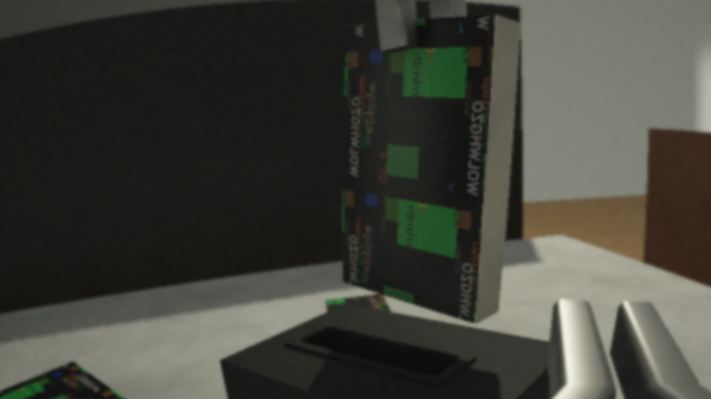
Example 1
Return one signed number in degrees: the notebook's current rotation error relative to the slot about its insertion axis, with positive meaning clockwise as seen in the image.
3.7

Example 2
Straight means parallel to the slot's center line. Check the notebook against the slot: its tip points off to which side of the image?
Left

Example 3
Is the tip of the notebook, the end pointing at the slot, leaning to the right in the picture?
No

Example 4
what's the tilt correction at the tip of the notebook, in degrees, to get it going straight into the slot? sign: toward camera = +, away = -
+2.7°

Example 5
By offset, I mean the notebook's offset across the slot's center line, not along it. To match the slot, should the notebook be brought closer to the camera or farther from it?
Closer

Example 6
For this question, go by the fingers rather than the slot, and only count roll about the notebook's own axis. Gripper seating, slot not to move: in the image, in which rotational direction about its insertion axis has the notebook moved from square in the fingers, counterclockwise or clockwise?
Counterclockwise

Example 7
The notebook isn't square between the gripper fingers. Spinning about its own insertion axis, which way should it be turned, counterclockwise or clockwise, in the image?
clockwise

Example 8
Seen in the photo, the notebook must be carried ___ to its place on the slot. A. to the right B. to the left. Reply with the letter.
B

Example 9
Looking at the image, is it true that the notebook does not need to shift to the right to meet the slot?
Yes

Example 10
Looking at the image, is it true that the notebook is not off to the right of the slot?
No
